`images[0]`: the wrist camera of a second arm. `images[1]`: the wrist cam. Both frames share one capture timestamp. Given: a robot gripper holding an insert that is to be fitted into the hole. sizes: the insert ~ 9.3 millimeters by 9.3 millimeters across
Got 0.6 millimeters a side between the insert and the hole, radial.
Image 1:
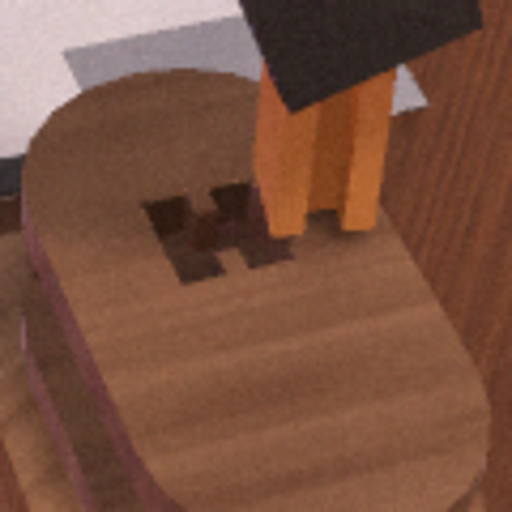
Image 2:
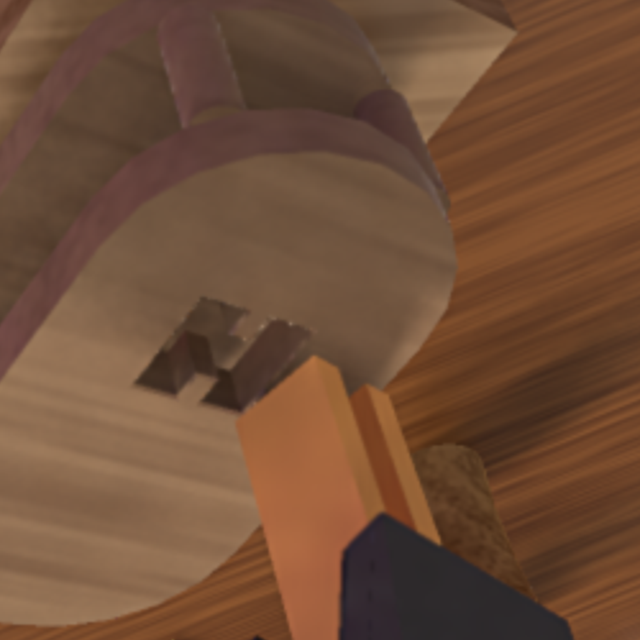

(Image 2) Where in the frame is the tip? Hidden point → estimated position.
(311, 405)
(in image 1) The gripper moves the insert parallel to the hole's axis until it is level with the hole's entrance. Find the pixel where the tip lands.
(310, 213)
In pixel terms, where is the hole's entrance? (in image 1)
(217, 229)
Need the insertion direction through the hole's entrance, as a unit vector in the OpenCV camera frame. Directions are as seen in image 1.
[-0.01, 0.69, 0.73]
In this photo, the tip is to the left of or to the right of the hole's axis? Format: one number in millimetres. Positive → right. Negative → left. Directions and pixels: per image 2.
5.8
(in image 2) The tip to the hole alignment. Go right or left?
Left
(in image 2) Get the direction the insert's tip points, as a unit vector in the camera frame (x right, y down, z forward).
[-0.27, -0.69, 0.68]
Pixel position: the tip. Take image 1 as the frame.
(312, 198)
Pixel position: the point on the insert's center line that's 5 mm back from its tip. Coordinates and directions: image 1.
(317, 158)
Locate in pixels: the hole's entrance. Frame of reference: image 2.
(223, 359)
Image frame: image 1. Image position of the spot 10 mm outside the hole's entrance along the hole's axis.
(224, 147)
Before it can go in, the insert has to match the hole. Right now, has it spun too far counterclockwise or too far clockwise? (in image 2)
clockwise
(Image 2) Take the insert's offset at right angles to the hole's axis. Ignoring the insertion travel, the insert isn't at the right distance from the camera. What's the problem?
It's too far from the camera.
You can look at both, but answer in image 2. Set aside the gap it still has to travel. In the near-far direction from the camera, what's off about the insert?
It's too far from the camera.
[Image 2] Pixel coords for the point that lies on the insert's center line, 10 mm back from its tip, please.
(341, 500)
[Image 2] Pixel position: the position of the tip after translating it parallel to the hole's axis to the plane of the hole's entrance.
(306, 389)
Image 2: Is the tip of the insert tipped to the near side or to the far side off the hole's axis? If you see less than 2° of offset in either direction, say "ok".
ok
